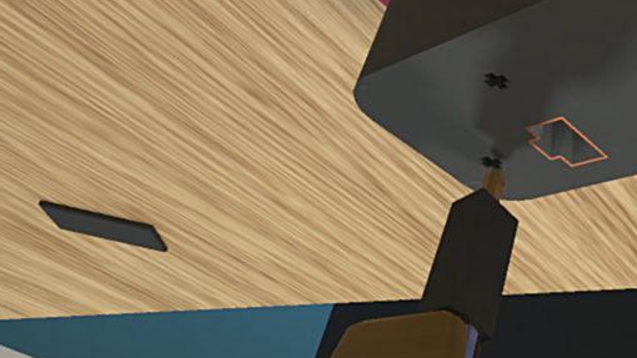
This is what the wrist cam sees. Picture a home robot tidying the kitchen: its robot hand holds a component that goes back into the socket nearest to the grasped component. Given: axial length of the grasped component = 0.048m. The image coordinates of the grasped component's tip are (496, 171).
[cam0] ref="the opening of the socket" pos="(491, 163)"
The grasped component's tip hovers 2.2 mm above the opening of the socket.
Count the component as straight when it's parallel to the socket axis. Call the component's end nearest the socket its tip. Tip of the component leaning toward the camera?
No
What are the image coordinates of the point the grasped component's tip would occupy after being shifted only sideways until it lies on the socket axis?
(488, 173)
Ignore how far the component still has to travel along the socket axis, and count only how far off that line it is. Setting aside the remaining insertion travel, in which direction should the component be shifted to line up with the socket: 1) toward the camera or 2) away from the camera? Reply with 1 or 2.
2
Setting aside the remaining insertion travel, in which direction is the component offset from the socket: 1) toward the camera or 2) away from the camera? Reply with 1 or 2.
1
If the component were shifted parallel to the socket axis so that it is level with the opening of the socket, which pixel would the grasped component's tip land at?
(499, 161)
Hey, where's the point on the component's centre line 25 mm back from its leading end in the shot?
(466, 282)
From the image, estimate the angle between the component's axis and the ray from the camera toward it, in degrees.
45.5°
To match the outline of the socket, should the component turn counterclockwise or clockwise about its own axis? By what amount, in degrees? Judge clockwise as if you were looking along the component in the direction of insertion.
Hard to tell from this view: somewhere between 5.0° clockwise and 23.0° counterclockwise. I'd look again from closer, or from another side.
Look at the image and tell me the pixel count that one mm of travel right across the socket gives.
5.5
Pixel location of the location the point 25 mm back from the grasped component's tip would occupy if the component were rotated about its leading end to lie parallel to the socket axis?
(462, 302)
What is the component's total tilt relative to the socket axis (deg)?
15.6°
